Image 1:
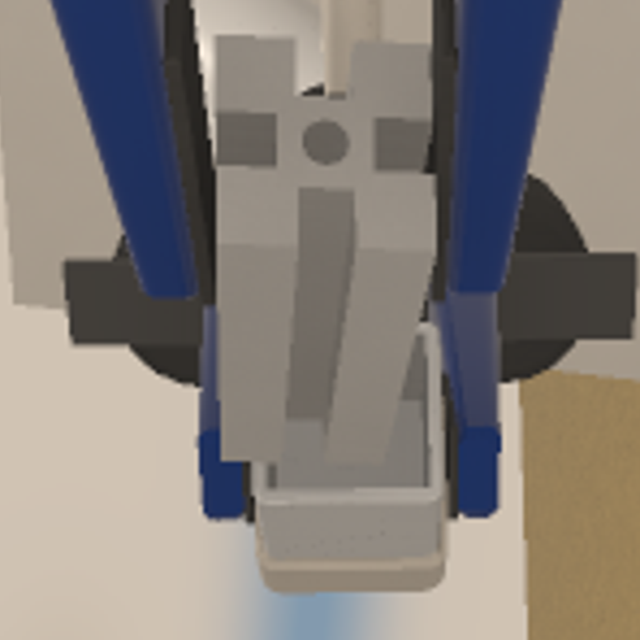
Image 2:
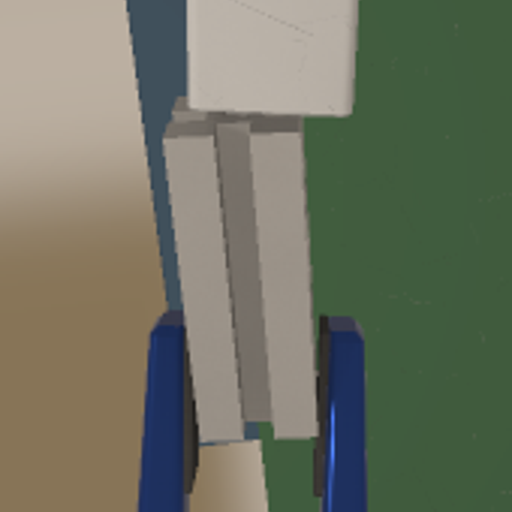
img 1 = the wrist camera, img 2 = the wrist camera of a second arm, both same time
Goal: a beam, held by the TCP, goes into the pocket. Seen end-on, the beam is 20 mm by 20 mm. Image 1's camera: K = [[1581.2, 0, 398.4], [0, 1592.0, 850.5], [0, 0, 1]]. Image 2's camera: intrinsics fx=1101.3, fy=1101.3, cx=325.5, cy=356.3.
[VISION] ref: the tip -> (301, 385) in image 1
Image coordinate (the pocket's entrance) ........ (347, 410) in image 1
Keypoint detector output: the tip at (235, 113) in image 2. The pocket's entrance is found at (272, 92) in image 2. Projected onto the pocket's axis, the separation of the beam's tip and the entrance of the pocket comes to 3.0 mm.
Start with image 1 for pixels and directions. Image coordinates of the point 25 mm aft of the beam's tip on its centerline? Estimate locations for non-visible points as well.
(310, 290)

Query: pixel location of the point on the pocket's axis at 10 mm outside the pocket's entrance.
(345, 375)

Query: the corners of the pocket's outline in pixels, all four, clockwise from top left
(265, 334), (426, 332), (430, 487), (266, 490)

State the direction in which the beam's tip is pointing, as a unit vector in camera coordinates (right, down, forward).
[-0.10, 0.12, 0.99]

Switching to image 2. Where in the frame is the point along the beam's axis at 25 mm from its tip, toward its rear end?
(248, 261)

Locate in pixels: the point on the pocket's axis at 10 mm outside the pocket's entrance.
(271, 155)

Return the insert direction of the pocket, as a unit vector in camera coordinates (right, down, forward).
[0.04, -0.88, -0.48]

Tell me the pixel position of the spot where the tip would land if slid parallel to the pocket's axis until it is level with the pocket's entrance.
(235, 94)

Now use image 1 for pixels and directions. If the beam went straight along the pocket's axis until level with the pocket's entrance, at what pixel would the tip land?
(302, 395)

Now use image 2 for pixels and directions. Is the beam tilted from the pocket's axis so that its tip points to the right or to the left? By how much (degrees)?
5° left

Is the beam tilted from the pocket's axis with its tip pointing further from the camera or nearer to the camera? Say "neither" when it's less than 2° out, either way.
neither

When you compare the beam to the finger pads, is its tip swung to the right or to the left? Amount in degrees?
5° left

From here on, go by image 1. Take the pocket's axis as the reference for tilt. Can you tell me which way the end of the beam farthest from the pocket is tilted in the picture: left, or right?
Right

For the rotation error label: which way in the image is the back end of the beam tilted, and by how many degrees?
Right, 5°

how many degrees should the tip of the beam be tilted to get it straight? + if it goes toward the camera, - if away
+2°

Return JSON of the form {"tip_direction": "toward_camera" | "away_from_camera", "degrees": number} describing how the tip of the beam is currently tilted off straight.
{"tip_direction": "away_from_camera", "degrees": 2}

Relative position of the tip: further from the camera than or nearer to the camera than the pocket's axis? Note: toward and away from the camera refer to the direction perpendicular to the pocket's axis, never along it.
Further
